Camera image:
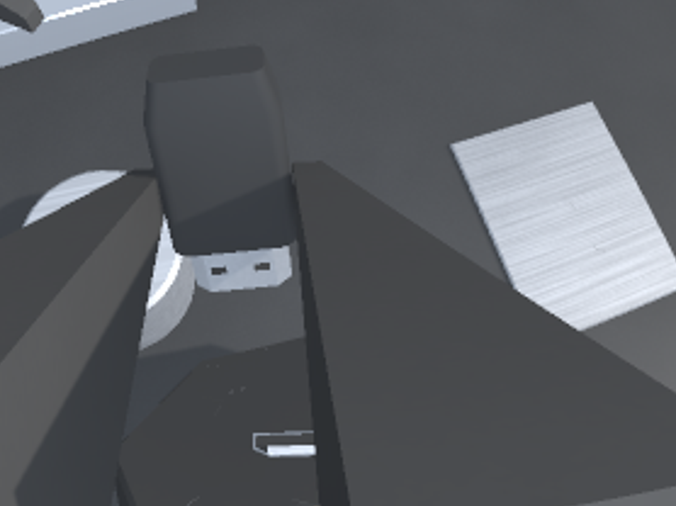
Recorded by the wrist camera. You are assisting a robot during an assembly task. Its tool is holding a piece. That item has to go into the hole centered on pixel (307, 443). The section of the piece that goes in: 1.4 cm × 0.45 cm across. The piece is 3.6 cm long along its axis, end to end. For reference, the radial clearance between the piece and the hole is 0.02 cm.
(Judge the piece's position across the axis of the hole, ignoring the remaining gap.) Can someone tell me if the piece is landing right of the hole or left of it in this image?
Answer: It's landing left of it.
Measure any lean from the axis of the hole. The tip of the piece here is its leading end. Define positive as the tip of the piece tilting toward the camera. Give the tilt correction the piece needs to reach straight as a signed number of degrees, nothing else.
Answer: 18
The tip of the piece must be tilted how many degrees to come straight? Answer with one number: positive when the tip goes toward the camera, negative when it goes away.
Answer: +18°
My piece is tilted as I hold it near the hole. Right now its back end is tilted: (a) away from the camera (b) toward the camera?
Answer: b
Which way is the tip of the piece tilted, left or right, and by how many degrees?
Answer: Right, 4 degrees
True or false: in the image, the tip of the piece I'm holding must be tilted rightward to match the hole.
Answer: False
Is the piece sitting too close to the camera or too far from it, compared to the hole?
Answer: Too far
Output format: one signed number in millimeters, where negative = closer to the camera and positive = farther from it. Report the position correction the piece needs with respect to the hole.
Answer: -16
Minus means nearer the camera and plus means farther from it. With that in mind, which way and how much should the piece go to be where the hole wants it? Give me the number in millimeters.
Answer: -16 mm
